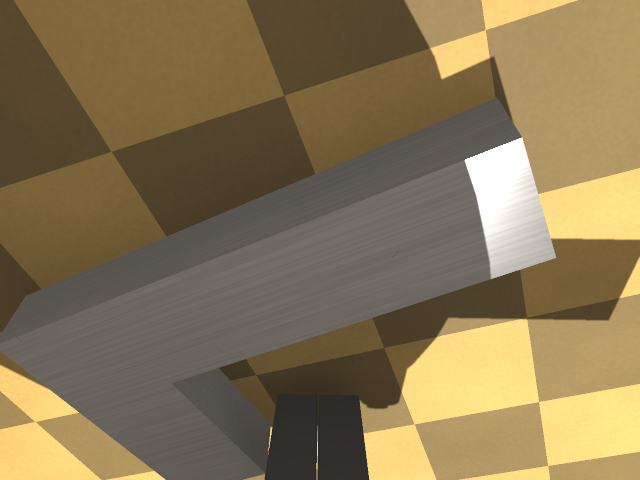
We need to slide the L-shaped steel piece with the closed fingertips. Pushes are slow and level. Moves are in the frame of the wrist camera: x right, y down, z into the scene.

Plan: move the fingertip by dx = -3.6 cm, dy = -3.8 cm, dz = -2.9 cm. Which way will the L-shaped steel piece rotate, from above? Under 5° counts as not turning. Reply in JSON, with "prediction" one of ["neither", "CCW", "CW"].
{"prediction": "CW"}
